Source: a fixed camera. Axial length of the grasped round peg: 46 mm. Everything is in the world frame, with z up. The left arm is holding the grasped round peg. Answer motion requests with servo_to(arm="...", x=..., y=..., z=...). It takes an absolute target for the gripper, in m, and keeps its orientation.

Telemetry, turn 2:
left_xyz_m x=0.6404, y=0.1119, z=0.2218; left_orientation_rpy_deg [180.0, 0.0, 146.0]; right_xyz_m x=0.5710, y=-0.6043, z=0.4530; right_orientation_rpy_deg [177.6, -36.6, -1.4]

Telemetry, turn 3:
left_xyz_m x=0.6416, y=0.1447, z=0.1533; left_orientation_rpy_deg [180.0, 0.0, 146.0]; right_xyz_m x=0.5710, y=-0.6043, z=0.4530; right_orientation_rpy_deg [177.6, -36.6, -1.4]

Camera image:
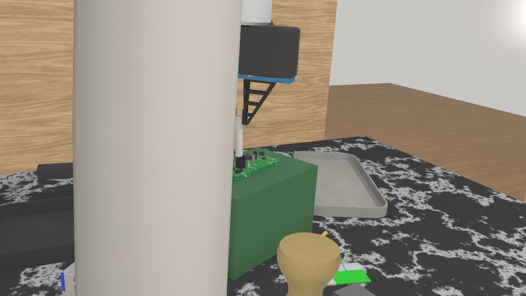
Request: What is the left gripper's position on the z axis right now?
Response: 0.1533
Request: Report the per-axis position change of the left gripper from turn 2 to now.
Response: x=0.0012, y=0.0328, z=-0.0685
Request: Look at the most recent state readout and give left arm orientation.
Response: [180.0, 0.0, 146.0]
